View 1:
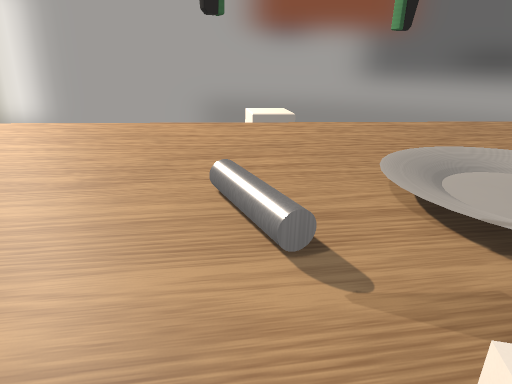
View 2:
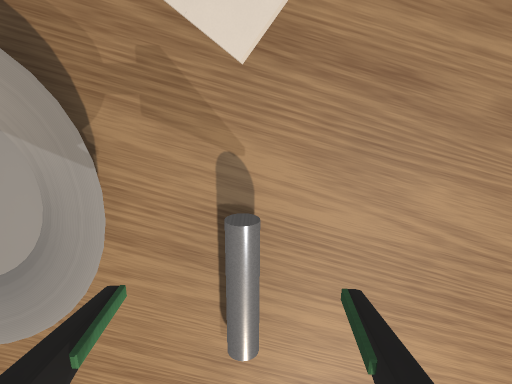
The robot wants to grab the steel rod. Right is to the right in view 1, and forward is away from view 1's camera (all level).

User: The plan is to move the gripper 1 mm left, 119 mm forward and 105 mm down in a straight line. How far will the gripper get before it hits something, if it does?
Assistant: About 115 mm
